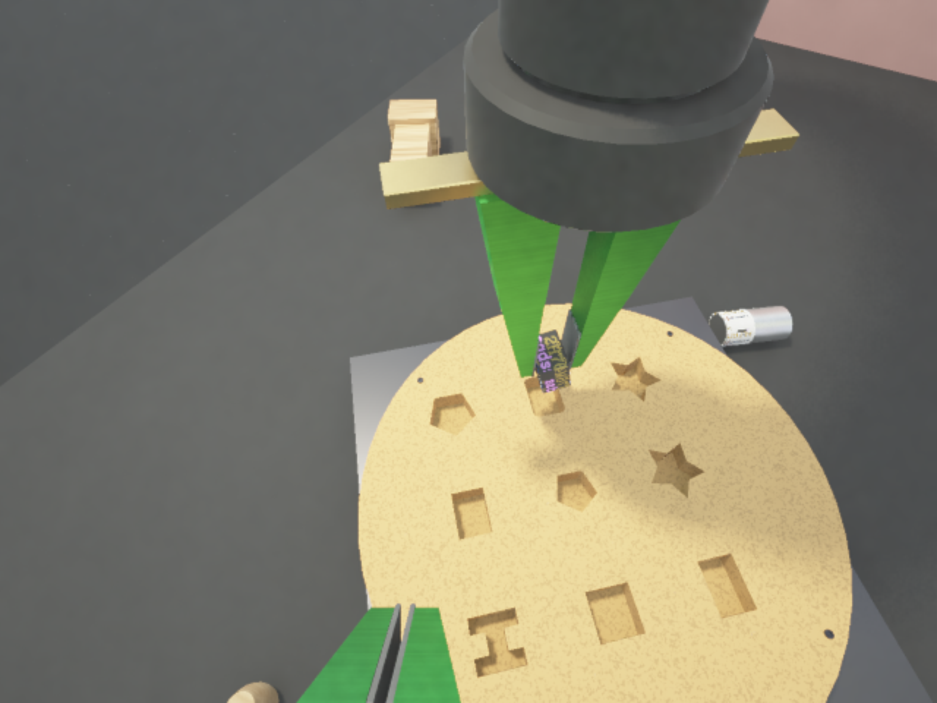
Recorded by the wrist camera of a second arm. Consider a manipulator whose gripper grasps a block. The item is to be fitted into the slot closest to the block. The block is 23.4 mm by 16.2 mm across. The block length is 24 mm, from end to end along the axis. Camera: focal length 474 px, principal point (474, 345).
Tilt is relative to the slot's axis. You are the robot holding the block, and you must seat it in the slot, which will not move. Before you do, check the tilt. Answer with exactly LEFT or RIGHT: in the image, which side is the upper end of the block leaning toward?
LEFT
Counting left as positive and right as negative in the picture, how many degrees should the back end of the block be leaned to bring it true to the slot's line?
-10°
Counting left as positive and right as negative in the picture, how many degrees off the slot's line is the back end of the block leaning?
10°
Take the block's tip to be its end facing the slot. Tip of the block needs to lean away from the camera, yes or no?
No
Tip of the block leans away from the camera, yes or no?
Yes
